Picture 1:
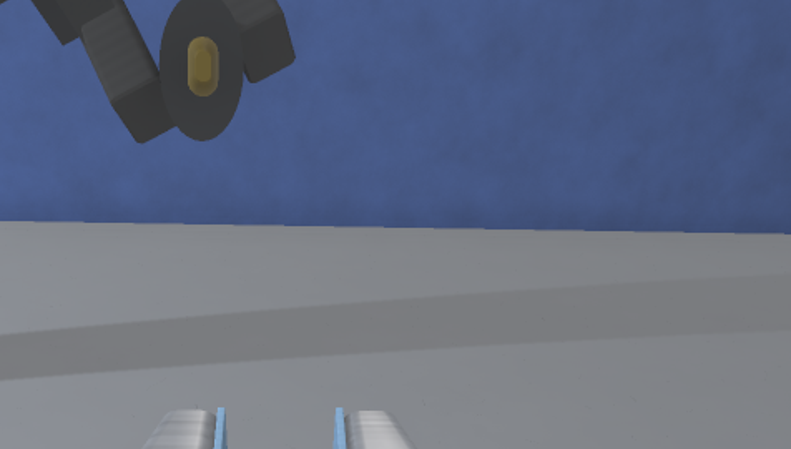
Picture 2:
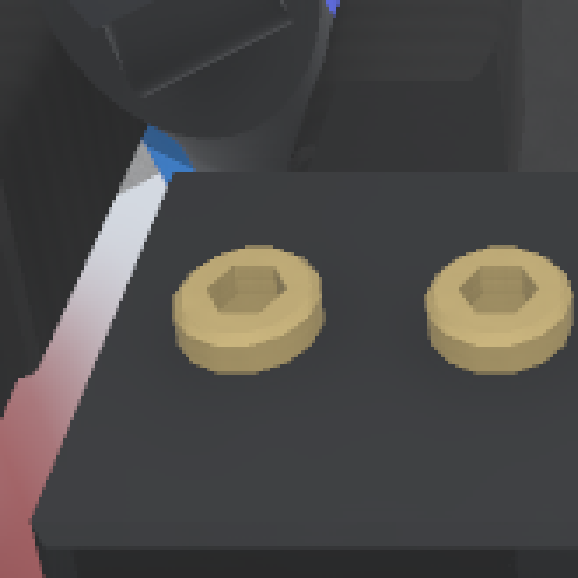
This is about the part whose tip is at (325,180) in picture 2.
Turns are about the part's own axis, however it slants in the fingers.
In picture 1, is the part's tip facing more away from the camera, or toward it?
toward
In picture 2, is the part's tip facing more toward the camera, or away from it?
away
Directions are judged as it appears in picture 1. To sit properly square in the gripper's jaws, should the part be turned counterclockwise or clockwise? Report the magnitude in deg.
counterclockwise, 29°
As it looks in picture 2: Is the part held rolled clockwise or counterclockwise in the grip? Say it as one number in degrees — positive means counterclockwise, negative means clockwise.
29
